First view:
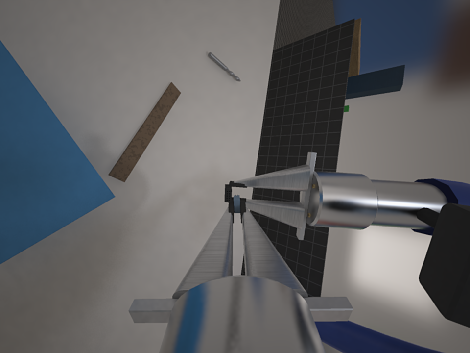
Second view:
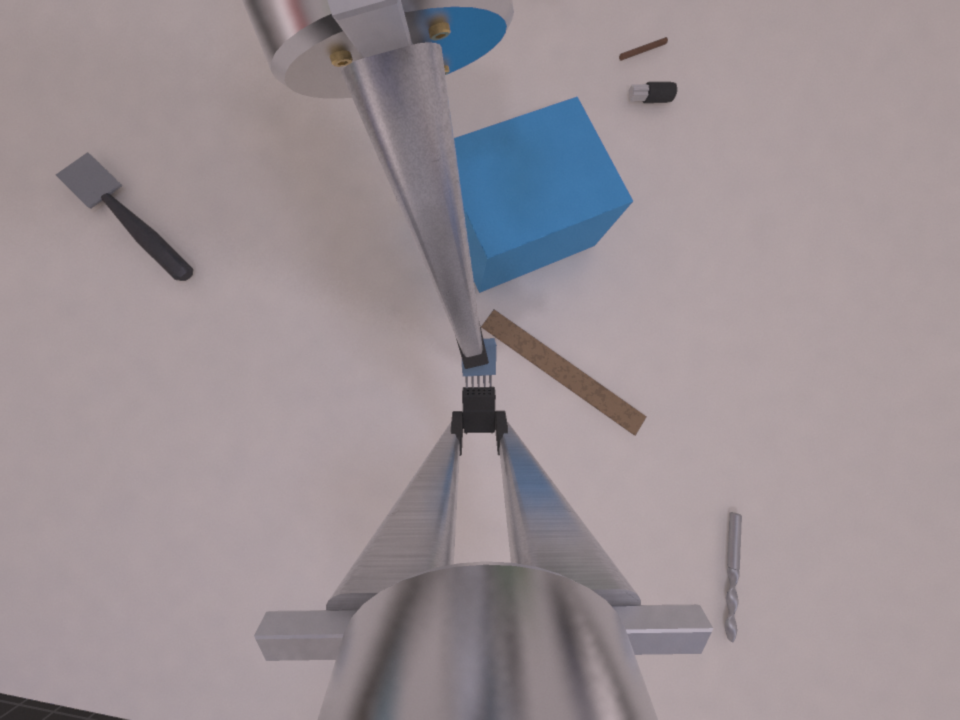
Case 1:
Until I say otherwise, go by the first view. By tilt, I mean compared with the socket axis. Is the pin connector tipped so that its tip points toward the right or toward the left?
Its tip points toward the right.
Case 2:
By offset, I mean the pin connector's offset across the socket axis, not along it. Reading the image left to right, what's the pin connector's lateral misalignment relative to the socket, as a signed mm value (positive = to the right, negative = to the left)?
+8.8 mm
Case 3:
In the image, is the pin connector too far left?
No
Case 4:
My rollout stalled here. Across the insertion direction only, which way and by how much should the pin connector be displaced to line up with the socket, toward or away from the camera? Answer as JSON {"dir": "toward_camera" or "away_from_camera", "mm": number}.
{"dir": "toward_camera", "mm": 1.8}
